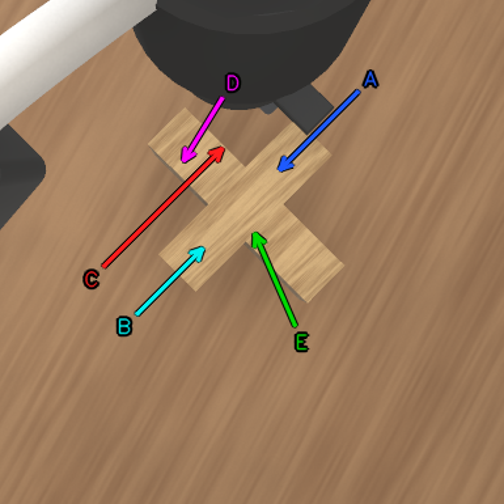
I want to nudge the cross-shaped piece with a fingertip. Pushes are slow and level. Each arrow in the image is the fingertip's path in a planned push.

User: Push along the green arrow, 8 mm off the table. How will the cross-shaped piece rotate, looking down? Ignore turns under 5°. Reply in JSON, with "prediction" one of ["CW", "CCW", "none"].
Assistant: {"prediction": "CCW"}
